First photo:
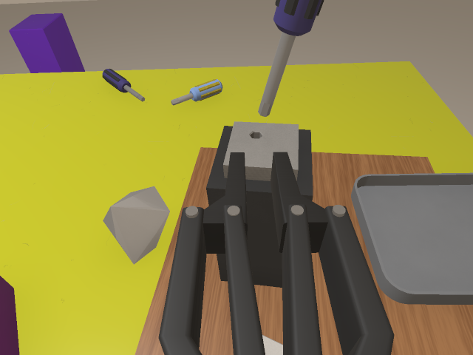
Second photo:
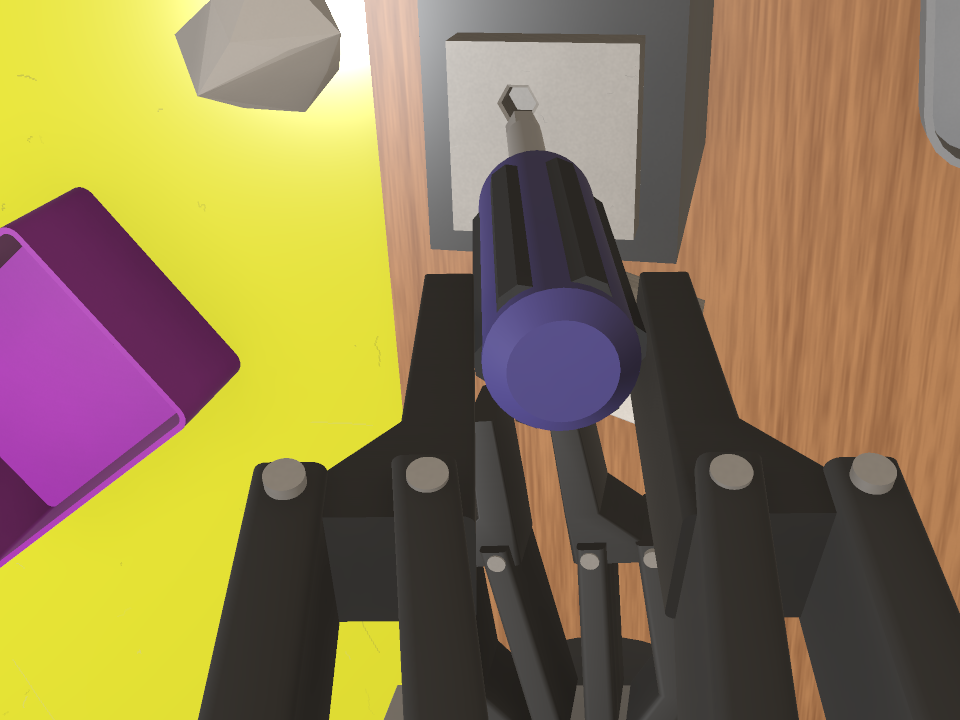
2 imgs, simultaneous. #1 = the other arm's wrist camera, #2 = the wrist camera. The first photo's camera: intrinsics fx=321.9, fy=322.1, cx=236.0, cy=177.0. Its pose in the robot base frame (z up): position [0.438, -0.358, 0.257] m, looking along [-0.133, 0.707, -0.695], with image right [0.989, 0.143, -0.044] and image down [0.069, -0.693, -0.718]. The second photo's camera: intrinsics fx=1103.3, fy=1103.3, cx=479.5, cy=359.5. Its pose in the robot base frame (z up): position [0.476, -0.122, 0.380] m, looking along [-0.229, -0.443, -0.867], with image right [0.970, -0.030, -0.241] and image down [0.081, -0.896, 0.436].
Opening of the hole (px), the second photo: (518, 103)
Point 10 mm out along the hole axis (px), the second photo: (508, 114)
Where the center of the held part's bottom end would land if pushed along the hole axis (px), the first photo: (263, 135)
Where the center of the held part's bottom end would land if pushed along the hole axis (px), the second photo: (537, 106)
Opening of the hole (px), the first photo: (256, 134)
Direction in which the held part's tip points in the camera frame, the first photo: [-0.20, 0.68, 0.71]
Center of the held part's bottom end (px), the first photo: (263, 113)
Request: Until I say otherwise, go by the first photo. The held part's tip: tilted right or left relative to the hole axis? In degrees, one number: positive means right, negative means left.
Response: -14
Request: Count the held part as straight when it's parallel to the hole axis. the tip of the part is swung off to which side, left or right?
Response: left
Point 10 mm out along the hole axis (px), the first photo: (256, 122)
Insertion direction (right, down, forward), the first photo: [0.04, 0.72, 0.70]
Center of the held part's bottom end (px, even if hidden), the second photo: (522, 125)
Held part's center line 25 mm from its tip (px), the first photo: (274, 78)
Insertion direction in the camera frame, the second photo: [0.24, -0.44, 0.87]
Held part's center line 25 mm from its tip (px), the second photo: (527, 156)
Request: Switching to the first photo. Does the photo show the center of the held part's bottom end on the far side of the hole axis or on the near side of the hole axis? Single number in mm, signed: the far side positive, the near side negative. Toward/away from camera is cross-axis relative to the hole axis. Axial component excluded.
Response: -1
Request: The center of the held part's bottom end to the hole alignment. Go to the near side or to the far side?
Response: Far side
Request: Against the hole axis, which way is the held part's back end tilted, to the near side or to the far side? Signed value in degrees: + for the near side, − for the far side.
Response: 1
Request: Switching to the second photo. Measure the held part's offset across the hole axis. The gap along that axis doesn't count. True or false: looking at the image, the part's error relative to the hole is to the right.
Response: True
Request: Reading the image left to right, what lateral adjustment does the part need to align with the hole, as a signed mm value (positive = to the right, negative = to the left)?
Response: -5 mm
